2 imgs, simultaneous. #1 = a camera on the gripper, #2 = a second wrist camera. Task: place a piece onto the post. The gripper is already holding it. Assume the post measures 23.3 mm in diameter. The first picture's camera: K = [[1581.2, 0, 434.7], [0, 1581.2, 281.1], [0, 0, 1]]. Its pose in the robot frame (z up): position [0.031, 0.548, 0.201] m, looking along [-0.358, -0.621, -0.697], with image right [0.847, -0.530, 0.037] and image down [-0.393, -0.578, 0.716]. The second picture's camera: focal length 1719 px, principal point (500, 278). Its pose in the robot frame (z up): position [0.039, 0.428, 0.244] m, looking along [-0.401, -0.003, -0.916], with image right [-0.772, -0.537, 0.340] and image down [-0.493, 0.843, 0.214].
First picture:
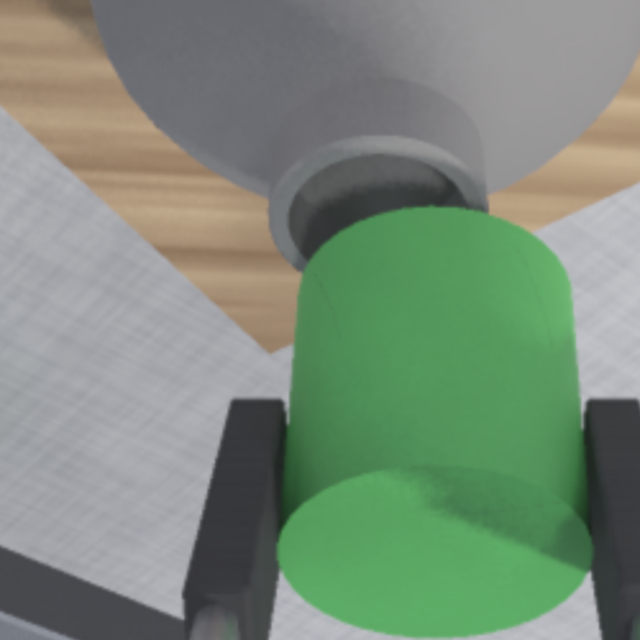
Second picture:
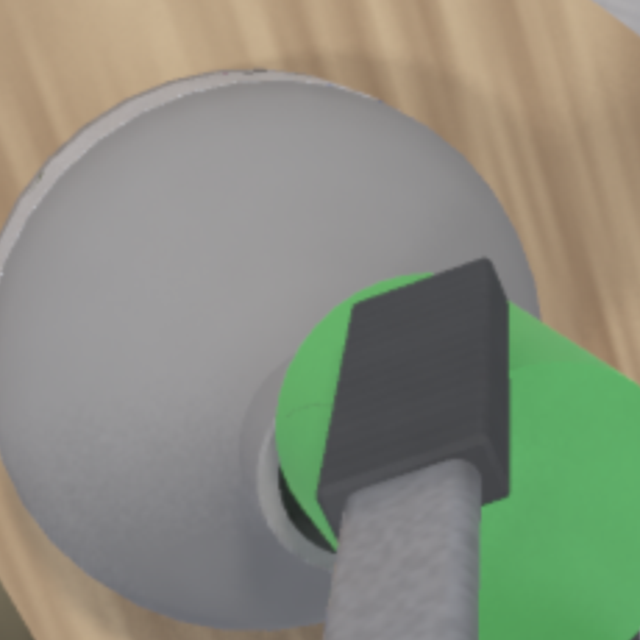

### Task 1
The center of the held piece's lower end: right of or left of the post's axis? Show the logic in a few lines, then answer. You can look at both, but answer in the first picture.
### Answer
Leading end at (435, 302), post at (379, 222)
Gap along the axis ≈ 6.1 mm
Pushed straight on, it lands at (433, 261)
Its miss has a component of 52.6 px right
Scale that way ≈ 9.4 px/mm
Offset = 52.6 / 9.4 = 5.6 mm
So: Right
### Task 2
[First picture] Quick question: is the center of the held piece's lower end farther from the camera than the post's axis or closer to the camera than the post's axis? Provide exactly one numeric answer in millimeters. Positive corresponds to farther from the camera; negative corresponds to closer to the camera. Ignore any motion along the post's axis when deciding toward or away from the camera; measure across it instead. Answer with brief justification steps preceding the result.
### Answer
The first picture: leading end at (435, 302), post at (379, 222)
The second picture: leading end at (415, 413), post at (369, 469)
Let g be the gap along the axis, d the offset away from the first picture's camera, and s the offset to the right in the first picture
s ≈ 5.6 mm
In the first picture it looks 8.5 mm out along the axis: 0.69 g + 0.72 d - 0.02 s = 8.5
In the second picture it looks 7.1 mm across the axis (right is positive): 0.98 d + 0.22 s = 7.1
Solving: g = 6.2 mm, d = 6.0 mm
So: 6.0
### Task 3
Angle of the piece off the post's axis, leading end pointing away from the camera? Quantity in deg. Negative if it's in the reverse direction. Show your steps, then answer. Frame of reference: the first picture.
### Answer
Leading end at (435, 302)
30 mm back along its center line: (435, 544)
If it were straight, that would be at (447, 539)
The difference has a component of 5.1 px farther from the camera
At about 6.3 px/mm, that's 5.1 / 6.3 = 0.8 mm
Its rear end leans asin(0.8 / 30) = 2° that way, so its leading end points closer to the camera
So: -2
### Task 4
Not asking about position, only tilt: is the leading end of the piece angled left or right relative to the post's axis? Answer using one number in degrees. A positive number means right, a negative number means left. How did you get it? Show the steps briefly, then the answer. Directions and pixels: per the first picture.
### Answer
Leading end at (435, 302)
30 mm back along its center line: (435, 544)
If it were straight, that would be at (447, 539)
The difference has a component of 12.3 px left
At about 10.86 px/mm, that's 12.3 / 10.86 = 1.1 mm
Its rear end leans asin(1.1 / 30) = 2° that way, so its leading end points right
So: 2
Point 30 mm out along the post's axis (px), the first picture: (383, 448)
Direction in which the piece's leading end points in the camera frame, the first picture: [0.00, -0.74, 0.68]
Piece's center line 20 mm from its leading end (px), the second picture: (490, 481)
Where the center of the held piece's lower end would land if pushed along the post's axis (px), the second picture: (398, 396)
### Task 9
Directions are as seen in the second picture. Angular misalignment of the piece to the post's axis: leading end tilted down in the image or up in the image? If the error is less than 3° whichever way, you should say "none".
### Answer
none
